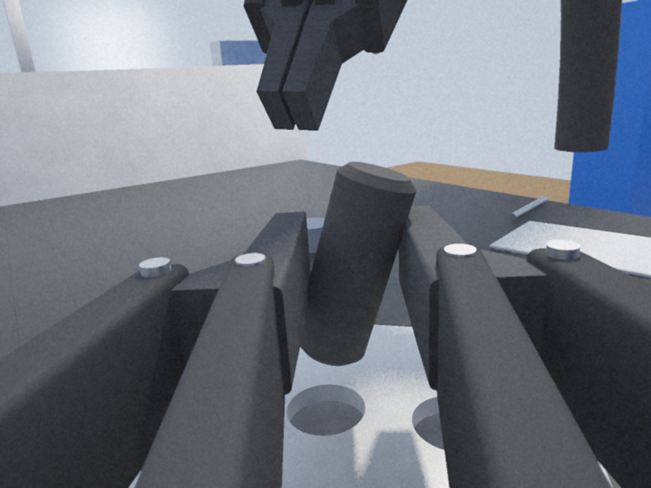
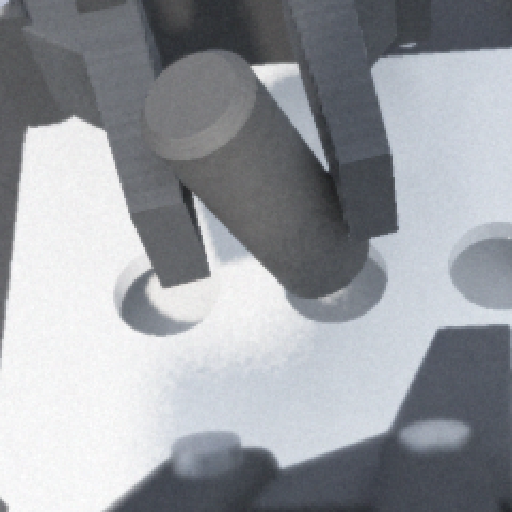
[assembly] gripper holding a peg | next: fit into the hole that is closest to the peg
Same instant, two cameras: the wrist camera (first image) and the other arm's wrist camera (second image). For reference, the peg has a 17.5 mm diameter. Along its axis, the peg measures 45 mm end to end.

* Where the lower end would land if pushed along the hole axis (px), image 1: (331, 396)
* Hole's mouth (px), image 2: (334, 277)
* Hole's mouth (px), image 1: (326, 408)
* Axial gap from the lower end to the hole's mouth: 13.6 mm

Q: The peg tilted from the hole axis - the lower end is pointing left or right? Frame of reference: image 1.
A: Left

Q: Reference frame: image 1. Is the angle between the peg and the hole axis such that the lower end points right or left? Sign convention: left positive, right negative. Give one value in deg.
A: 17
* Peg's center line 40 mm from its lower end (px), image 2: (208, 117)

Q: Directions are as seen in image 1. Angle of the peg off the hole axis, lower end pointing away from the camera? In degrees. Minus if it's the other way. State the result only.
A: 2

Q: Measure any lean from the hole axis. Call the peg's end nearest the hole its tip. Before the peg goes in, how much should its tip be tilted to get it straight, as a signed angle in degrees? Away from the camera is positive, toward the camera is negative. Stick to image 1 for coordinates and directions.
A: -2°
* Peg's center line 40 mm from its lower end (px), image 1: (372, 193)
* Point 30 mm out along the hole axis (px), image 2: (315, 173)

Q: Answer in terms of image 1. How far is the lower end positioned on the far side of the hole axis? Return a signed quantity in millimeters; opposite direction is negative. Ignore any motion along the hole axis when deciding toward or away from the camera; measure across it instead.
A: 4.4

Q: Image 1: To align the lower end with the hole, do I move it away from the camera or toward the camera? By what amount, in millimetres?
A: Toward, 4.4 mm
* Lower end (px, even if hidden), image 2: (325, 257)

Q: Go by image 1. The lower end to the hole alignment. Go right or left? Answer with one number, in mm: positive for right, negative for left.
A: -1.6

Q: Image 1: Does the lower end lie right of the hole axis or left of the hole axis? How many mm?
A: Right, 1.6 mm
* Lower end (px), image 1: (328, 349)
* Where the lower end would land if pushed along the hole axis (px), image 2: (334, 299)

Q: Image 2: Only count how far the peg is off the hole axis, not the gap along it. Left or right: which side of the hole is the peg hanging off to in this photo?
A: left

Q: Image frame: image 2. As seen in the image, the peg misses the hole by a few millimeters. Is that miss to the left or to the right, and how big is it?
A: To the left, 0.9 mm

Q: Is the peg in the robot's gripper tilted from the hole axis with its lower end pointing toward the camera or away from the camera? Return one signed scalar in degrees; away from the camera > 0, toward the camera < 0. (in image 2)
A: 1

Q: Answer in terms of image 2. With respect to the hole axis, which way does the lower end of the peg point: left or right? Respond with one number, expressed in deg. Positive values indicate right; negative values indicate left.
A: 17

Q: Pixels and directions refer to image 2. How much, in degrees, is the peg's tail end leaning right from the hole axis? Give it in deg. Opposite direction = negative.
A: -17
